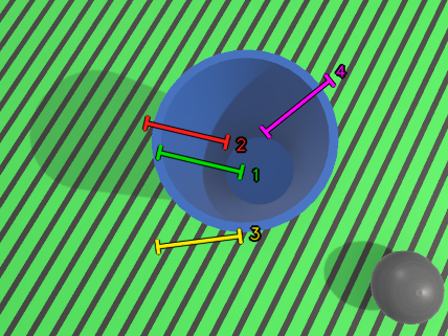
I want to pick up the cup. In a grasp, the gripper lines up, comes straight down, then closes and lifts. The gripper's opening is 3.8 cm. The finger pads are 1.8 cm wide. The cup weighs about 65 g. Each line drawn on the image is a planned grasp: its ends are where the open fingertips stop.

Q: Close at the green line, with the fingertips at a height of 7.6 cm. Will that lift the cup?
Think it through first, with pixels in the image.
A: Open fingertips: [159, 152] and [241, 172]
Way in: clear.
The fingers overlap it by 2.6 cm from their tips.
Width at the pads: 1.2 cm
Once gripped, the pads press on it about 10° from head-on.
Weight: about 65 g
Center of mass: [254, 159], 3.2 cm horizontally from the middle of where it's gripped
The pads can hold that.
Answer: Yes
